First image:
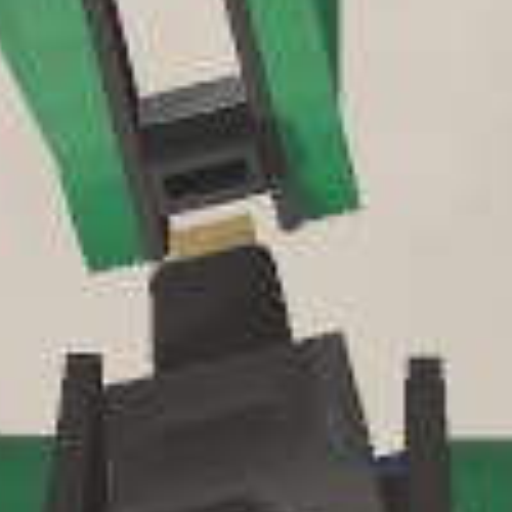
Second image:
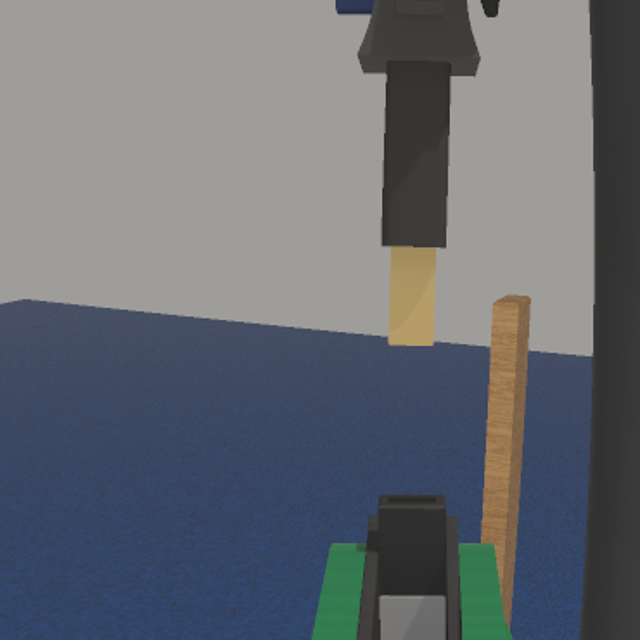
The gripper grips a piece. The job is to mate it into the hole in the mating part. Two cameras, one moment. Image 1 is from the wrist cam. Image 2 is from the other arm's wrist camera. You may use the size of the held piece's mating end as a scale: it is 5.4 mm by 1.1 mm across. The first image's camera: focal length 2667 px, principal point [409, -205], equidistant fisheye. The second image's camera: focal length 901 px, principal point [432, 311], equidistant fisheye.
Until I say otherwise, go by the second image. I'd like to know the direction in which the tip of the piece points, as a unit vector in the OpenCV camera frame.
[-0.03, 1.00, 0.07]
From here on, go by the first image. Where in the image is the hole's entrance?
[206, 179]
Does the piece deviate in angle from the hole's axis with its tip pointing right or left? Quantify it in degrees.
0°
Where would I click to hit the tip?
[211, 229]
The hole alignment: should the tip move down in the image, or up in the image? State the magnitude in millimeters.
down, 2 mm
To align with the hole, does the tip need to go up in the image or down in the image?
down
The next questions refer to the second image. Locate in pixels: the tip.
[410, 345]
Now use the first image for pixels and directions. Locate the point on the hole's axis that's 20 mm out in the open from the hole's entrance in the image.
[218, 252]
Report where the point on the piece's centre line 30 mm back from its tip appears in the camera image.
[231, 426]
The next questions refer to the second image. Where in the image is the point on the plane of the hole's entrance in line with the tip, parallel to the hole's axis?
[411, 504]
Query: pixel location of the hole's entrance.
[412, 499]
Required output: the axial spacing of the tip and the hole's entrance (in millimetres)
21 mm
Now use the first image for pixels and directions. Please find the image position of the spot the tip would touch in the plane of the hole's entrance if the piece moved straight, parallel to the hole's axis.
[200, 156]
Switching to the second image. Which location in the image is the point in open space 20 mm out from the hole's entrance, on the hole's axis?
[411, 346]
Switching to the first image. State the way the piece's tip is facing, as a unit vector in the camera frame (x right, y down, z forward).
[-0.11, -0.20, 0.97]
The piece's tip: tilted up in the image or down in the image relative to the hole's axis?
up
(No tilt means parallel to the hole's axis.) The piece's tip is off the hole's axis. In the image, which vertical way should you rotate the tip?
Down
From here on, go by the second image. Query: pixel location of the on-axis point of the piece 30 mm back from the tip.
[418, 96]
